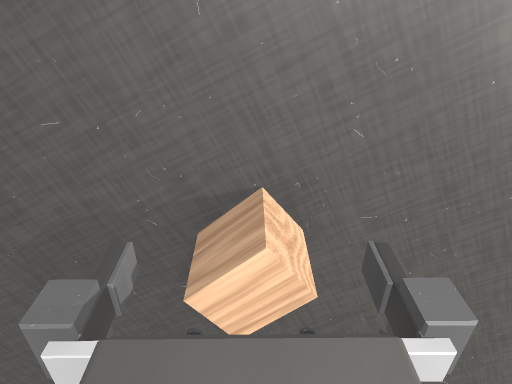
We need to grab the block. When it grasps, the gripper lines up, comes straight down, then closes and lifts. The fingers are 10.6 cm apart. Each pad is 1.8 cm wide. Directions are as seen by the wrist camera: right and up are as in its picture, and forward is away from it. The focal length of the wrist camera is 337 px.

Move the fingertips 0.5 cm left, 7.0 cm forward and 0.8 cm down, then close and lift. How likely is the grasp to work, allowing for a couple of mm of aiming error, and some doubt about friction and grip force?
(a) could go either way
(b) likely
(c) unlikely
c
